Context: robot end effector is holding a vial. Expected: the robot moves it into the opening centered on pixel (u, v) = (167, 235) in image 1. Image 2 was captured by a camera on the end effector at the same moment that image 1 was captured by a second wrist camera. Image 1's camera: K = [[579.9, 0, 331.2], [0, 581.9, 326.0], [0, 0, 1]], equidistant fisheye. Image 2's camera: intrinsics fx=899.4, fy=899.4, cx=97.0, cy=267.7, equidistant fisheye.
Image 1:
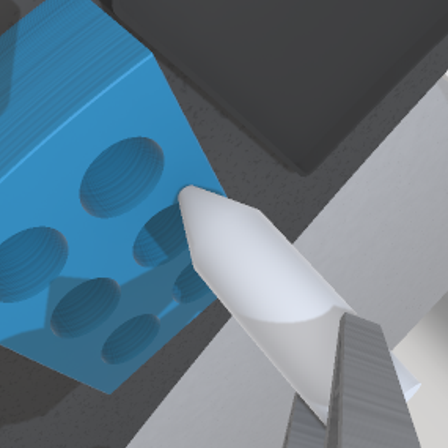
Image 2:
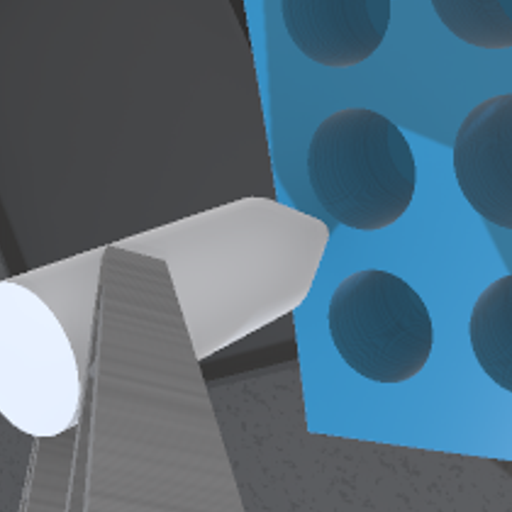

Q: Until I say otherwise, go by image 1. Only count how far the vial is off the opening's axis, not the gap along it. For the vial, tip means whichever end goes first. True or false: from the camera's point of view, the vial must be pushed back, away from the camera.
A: True

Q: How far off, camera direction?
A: 12.7 mm too close to the camera.

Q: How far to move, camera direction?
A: 12.7 mm away from the camera.

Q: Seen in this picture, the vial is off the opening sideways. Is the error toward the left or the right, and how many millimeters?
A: Toward the right, 13.2 mm

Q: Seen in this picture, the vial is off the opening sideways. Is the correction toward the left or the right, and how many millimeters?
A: Toward the left, 13.2 mm
